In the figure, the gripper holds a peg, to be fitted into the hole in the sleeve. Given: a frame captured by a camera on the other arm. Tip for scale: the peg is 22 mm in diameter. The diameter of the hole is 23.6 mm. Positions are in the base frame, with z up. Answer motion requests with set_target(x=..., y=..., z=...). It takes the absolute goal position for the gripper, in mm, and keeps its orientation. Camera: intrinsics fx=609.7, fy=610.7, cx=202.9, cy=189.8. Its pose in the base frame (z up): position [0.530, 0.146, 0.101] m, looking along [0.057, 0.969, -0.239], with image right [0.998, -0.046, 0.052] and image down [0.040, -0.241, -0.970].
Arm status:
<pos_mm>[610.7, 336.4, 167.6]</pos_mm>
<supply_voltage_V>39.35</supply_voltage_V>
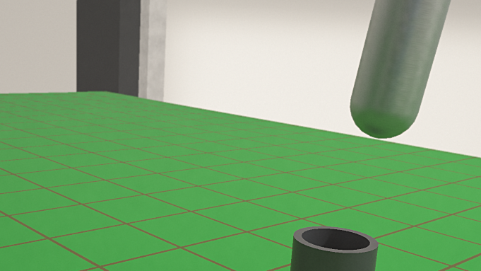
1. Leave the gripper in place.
set_target(x=610.7, y=336.4, z=167.6)
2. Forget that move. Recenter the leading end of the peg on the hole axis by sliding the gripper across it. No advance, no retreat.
set_target(x=602.1, y=340.3, z=167.6)
